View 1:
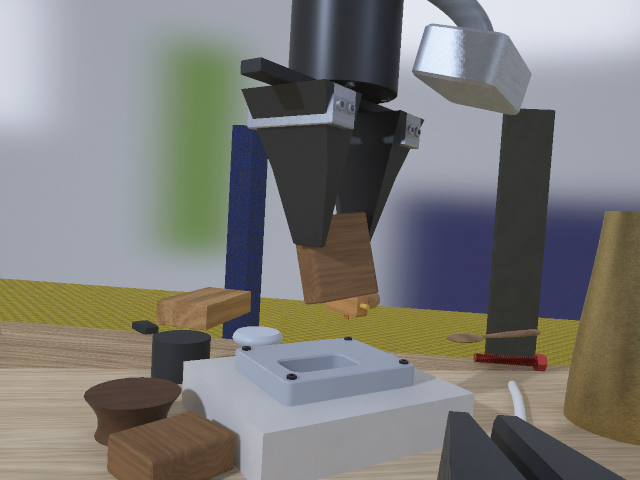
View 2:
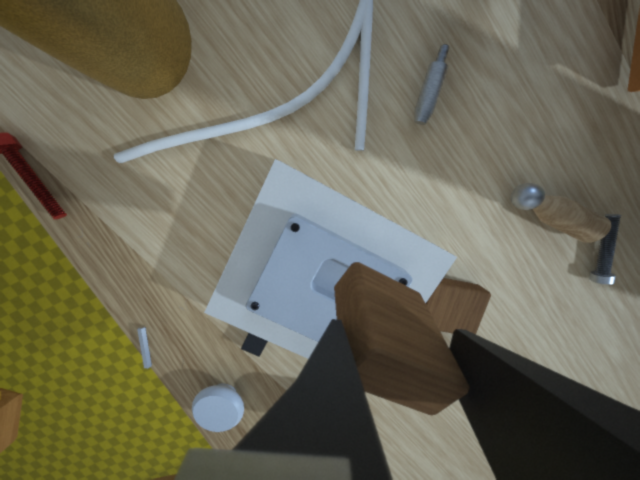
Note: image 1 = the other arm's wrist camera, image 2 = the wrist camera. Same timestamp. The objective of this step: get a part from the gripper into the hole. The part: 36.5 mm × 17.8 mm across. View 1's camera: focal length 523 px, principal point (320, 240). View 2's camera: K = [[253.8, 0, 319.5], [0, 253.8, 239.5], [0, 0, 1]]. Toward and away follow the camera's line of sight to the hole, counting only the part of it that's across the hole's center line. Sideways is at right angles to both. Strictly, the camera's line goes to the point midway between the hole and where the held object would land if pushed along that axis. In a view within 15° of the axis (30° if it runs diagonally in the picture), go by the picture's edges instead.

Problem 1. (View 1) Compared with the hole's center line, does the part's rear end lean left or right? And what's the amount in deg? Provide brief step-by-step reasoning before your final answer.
Leading end at (342, 298)
30 mm back along its center line: (332, 241)
If it were straight, that would be at (345, 240)
The difference has a component of 12.7 px left
At about 1.95 px/mm, that's 12.7 / 1.95 = 6.5 mm
Its rear end leans asin(6.5 / 30) = 13° that way, so its leading end points right
Final answer: Left, 13 degrees

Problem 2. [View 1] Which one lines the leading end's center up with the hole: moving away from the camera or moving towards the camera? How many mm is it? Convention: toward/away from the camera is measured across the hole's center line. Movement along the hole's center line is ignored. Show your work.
View 1: leading end at (342, 298), hole at (318, 362)
View 2: leading end at (377, 290), hole at (348, 287)
Let g be the gap along the axis, d the offset away from view 1's camera, and s the offset to the right in view 1
s ≈ 10.2 mm
In view 1 it looks 32.4 mm out along the axis: 0.96 g + 0.28 d - 0.01 s = 32.4
In view 2 it looks 12.0 mm across the axis (right is positive): -0.97 d - 0.23 s = 12.0
Solving: g = 38.2 mm, d = -14.8 mm
Final answer: Away, 14.8 mm

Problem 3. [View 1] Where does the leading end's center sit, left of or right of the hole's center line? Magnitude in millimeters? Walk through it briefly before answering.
Leading end at (342, 298), hole at (318, 362)
Gap along the axis ≈ 38.1 mm
Pushed straight in, it lands at (337, 371)
Its miss has a component of 19.2 px right
Scale that way ≈ 1.88 px/mm
Offset = 19.2 / 1.88 = 10.2 mm
Final answer: Right, 10.2 mm

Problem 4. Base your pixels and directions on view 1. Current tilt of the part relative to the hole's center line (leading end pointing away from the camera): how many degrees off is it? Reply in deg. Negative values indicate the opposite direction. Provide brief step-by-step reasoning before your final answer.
If it were straight, the part would be seen about 81° from end-on
It's seen about 88° from end-on
Its rear end leans 88 - 81 = 7° away from the camera, so its leading end points towards the camera
Final answer: -7

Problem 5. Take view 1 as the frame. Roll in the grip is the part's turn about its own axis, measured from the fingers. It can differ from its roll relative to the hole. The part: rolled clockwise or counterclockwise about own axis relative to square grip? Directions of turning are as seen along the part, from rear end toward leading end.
Clockwise

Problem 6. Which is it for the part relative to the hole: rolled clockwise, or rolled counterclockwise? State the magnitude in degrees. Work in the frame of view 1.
Clockwise, 2 degrees

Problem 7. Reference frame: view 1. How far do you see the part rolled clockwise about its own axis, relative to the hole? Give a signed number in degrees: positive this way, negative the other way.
2

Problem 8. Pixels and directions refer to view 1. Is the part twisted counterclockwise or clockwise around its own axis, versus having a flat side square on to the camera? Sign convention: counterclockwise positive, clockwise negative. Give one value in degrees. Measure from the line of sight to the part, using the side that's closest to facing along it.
31
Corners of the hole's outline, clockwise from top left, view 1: (275, 360), (339, 353), (362, 364), (295, 372)
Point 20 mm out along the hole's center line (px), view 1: (321, 326)
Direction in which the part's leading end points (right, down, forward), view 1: [0.16, 0.98, -0.08]
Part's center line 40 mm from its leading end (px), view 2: (404, 378)
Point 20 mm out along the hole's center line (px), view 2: (352, 304)
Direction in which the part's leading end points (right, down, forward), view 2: [0.00, -0.48, 0.88]
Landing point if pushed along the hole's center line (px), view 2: (362, 262)

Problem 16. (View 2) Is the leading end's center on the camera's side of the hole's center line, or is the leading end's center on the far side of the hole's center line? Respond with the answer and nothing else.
Camera's side
